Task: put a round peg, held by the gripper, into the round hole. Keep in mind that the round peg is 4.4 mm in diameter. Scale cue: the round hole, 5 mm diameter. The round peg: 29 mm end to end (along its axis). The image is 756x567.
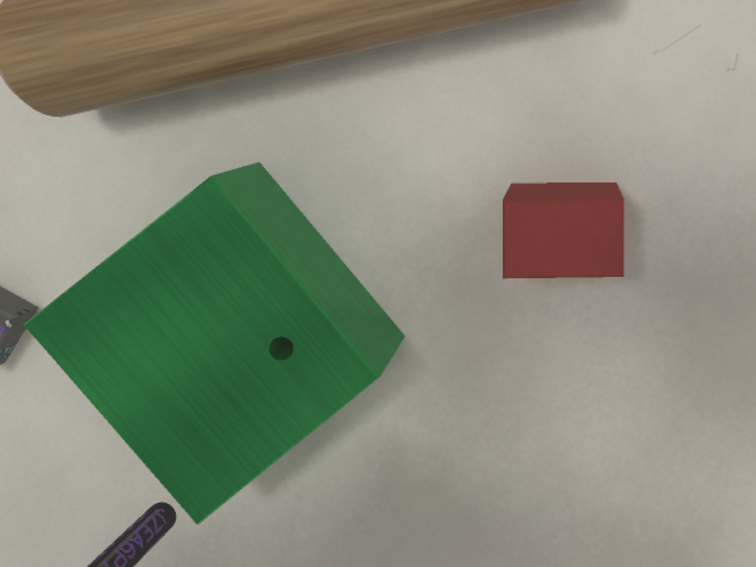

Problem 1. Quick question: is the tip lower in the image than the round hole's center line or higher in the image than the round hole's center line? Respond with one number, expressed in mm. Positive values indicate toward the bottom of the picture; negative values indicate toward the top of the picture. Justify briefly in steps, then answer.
Tip at (161, 516), round hole at (281, 348)
Gap along the axis ≈ 43.3 mm
Pushed straight in, it lands at (280, 387)
Its miss has a component of 38.8 px toward the bottom of the picture
Scale that way ≈ 4.78 px/mm
Offset = 38.8 / 4.78 = 8.1 mm
=> +8.1
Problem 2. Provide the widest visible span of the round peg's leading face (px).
30 px
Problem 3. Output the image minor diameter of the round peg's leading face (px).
29 px
